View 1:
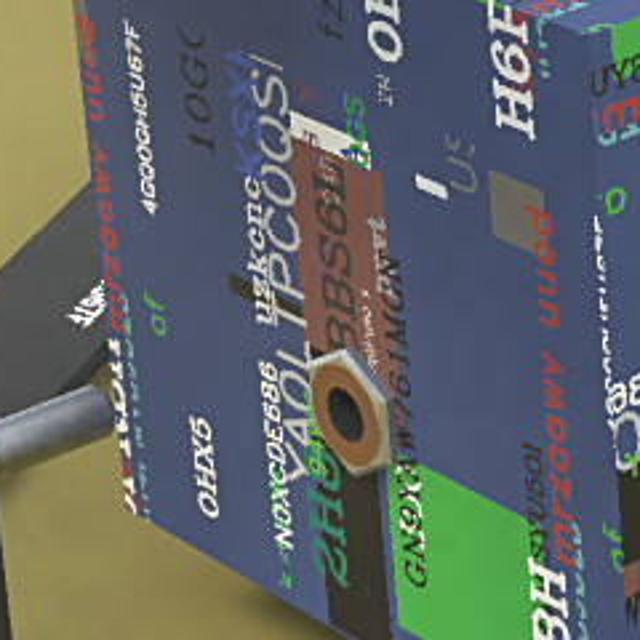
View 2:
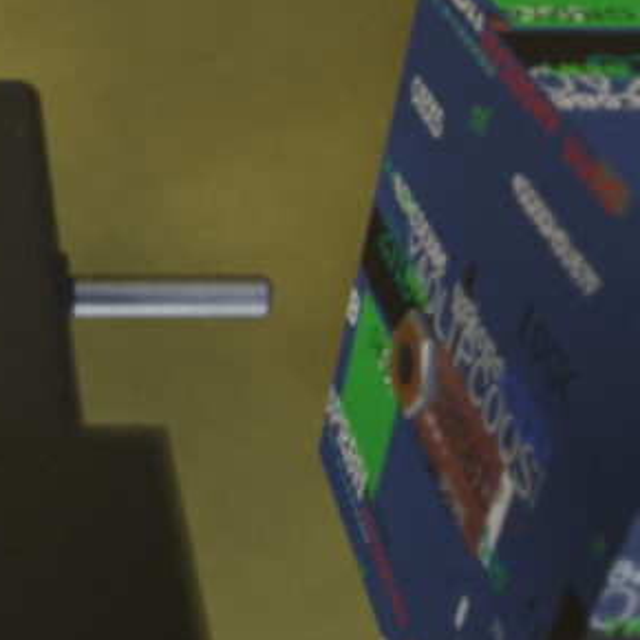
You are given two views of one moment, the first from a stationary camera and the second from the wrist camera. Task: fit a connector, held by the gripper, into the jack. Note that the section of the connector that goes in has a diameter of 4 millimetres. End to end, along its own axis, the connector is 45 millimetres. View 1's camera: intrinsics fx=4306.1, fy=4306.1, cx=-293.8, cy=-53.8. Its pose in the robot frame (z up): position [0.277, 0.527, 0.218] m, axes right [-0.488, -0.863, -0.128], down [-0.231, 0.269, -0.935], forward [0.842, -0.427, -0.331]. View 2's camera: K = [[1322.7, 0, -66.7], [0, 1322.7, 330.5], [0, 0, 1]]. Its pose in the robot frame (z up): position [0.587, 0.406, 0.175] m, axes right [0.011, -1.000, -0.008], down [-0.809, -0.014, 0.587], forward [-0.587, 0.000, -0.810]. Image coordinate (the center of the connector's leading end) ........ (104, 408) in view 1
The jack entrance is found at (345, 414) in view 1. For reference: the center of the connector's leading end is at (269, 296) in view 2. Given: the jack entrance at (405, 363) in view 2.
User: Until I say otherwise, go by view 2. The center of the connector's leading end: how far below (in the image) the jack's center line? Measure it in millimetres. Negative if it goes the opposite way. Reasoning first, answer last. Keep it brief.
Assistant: Tip at (269, 296), jack at (405, 363)
Gap along the axis ≈ 14.7 mm
Pushed straight in, it lands at (435, 296)
Its miss has a component of 66.7 px toward the top of the picture
Scale that way ≈ 10.93 px/mm
Offset = 66.7 / 10.93 = 6.1 mm
=> -6.1
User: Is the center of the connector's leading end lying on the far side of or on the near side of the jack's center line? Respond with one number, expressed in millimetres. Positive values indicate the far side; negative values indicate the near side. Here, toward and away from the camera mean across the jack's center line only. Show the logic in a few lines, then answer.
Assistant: View 2: tip at (269, 296), jack at (405, 363)
View 1: tip at (104, 408), jack at (345, 414)
Let g be the gap along the axis, d the offset away from view 2's camera, and s the offset downward in view 2
s ≈ -6.1 mm
In view 2 it looks 11.4 mm out along the axis: 0.94 g + 0.33 d + 0.01 s = 11.4
In view 1 it looks -7.0 mm across the axis (down is positive): 1.0 d - 0.08 s = -7.0
Solving: g = 14.8 mm, d = -7.5 mm
=> -7.5
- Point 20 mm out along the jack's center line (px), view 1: (123, 504)
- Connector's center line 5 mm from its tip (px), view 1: (49, 430)
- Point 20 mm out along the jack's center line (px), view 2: (193, 363)
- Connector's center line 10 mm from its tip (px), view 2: (156, 296)
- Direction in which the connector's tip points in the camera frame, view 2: [1.00, 0.00, -0.01]
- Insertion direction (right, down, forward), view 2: [1.00, 0.00, -0.01]
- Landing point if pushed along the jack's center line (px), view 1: (265, 345)
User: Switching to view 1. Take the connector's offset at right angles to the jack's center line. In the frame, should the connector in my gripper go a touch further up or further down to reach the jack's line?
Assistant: down
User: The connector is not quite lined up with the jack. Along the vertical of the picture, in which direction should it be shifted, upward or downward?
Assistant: Downward
